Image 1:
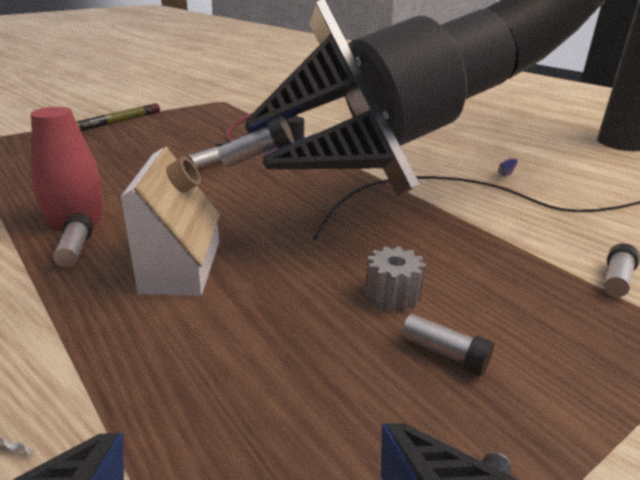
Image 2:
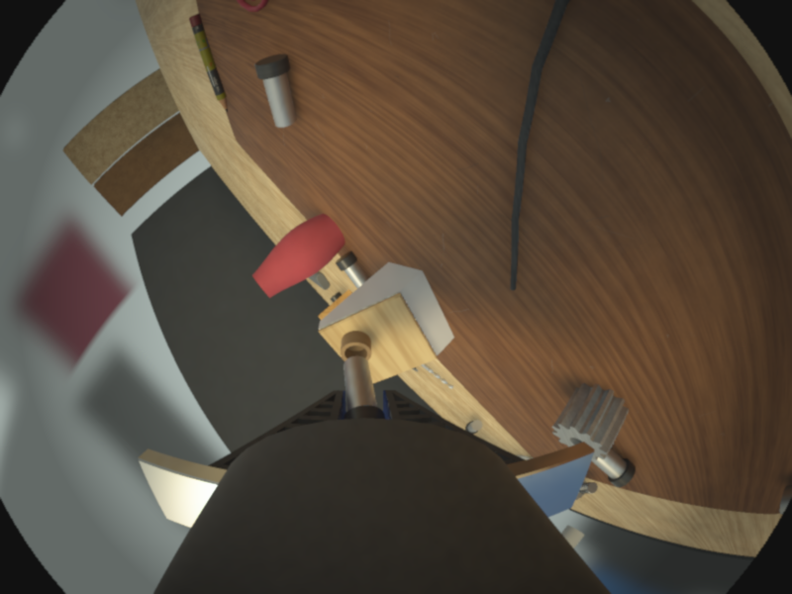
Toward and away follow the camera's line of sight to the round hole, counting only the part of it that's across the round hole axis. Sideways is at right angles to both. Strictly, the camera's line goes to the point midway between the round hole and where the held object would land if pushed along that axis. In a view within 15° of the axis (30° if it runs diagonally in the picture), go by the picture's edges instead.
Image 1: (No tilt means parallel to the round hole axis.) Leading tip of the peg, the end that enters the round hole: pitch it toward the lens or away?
Away
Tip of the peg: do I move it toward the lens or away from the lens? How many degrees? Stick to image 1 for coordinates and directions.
Away from the lens, 2°
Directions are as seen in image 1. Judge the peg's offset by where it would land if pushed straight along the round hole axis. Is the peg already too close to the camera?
No
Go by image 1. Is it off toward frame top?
No
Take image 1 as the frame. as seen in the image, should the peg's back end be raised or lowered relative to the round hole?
it should be raised.
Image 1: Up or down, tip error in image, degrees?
Up 7°
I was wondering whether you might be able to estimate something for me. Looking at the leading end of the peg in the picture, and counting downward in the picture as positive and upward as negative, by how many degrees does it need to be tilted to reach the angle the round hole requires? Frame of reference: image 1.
+7°
